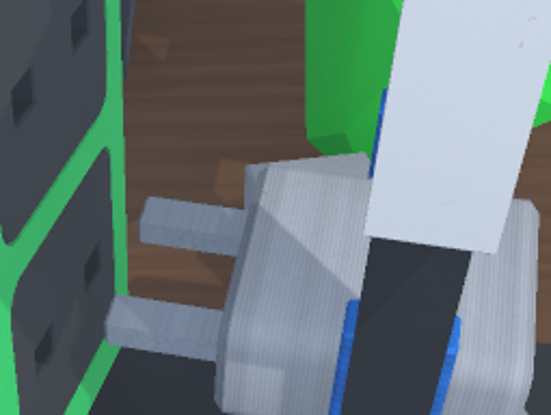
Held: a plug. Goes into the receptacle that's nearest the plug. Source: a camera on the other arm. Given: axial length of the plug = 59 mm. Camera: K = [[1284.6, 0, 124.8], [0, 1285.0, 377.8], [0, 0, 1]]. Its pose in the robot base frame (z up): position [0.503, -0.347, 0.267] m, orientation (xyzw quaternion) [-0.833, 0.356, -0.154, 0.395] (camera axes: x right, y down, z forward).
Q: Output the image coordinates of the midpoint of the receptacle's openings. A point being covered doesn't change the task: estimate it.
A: [70, 307]

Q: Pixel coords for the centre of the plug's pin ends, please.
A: [125, 266]

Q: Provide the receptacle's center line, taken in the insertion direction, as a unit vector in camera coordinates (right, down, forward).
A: [-0.95, -0.17, 0.24]

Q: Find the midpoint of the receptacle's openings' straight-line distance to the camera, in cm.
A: 19.6 cm

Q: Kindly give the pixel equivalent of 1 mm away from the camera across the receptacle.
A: 1.9

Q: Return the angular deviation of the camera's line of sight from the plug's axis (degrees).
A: 80.1°

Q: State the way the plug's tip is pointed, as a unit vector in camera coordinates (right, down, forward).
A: [-0.97, -0.16, 0.16]

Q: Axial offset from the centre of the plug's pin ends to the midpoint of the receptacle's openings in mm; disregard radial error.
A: 7.6 mm

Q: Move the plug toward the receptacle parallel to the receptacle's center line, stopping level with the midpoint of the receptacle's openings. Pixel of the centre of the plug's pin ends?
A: [78, 259]

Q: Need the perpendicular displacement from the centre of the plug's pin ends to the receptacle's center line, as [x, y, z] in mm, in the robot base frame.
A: [-4.2, -2.1, -5.7]

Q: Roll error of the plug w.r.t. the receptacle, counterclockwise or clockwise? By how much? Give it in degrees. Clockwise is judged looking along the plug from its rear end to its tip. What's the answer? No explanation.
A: Counterclockwise, 8.7°

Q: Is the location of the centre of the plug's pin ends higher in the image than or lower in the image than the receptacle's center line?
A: Higher

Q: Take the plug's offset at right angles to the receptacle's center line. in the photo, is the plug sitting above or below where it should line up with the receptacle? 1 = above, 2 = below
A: 1

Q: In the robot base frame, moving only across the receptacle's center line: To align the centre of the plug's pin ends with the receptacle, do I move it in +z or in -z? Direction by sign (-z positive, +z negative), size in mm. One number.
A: 5.7

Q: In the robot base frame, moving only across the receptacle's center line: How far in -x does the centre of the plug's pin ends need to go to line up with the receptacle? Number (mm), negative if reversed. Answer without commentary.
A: 4.2

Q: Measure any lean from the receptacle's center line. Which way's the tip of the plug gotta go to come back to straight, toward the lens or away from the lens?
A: Away

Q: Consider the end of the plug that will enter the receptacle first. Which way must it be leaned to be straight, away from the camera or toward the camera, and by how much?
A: Away from the camera, 5.1°

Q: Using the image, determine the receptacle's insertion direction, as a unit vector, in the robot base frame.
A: [-0.45, 0.89, 0.00]

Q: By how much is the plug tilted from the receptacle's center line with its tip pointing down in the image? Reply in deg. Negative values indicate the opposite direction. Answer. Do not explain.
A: 0.5
